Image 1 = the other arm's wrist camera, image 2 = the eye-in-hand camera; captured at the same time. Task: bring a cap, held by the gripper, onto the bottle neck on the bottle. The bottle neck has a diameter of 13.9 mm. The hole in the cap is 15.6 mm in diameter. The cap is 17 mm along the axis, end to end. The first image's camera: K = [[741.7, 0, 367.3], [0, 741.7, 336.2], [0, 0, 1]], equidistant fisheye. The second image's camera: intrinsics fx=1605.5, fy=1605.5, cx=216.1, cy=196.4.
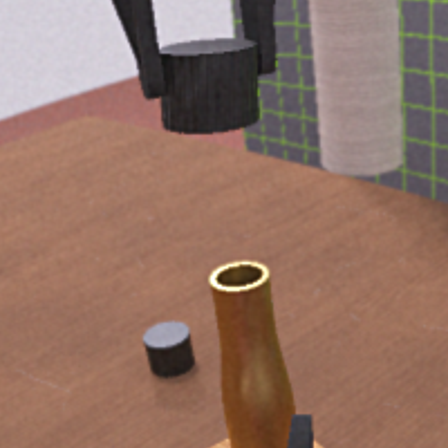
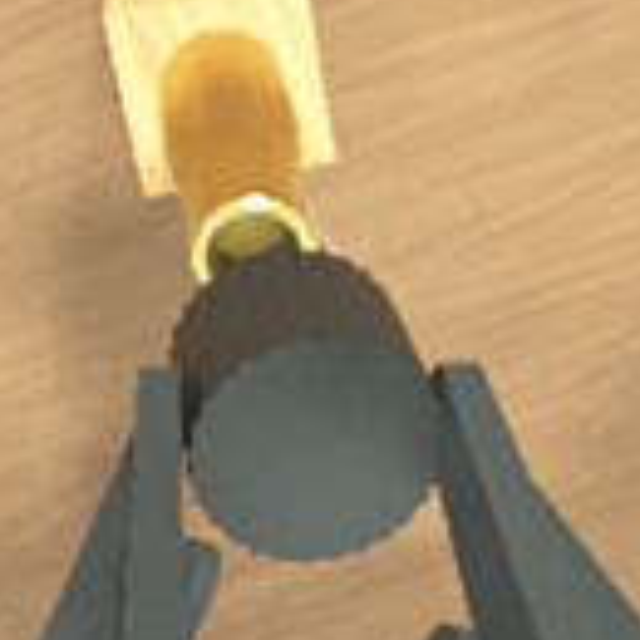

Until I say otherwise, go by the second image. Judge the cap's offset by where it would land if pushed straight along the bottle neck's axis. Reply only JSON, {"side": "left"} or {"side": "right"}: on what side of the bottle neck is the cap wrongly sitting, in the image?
{"side": "right"}
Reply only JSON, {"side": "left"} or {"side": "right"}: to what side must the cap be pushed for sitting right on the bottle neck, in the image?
{"side": "left"}
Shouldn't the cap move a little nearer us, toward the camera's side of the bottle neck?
No
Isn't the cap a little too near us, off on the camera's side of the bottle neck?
Yes
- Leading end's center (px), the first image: (210, 121)
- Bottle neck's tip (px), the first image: (239, 275)
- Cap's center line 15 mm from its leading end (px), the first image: (207, 54)
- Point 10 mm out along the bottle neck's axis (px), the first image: (233, 236)
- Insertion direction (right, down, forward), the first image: [0.04, 0.84, 0.54]
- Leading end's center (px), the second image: (286, 353)
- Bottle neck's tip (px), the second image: (253, 257)
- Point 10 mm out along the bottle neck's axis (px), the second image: (261, 297)
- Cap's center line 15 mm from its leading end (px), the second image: (314, 442)
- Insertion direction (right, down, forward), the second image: [-0.06, -0.40, 0.92]
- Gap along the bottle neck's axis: 35.2 mm
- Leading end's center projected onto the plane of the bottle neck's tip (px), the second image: (254, 198)
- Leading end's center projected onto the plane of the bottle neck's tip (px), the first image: (229, 263)
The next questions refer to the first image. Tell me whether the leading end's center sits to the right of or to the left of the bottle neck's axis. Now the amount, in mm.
Left, 1.8 mm
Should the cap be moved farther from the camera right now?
No
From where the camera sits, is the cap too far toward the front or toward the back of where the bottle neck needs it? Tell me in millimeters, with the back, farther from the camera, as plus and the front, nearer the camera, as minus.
+7.0 mm
